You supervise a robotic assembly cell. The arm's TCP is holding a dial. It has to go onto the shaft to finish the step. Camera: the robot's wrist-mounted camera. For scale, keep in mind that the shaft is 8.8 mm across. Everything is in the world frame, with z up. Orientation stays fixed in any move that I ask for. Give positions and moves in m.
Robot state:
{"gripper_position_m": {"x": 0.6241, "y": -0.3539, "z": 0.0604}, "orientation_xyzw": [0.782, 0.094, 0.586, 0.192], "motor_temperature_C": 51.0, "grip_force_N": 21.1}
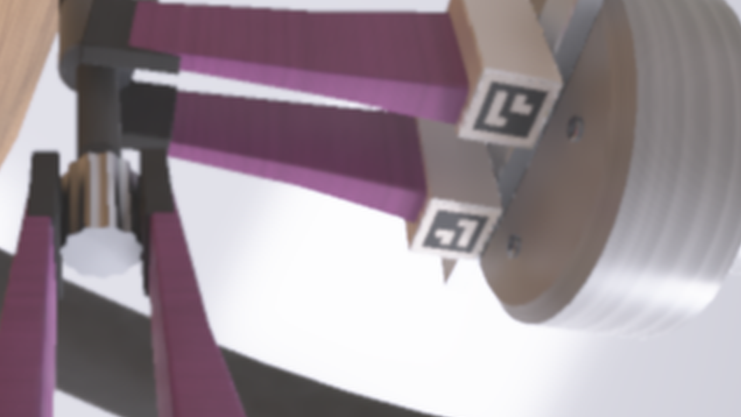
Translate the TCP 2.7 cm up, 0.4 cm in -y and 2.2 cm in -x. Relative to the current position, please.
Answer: {"x": -0.0220, "y": -0.0040, "z": 0.0270}
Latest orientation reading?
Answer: [0.782, 0.094, 0.586, 0.192]
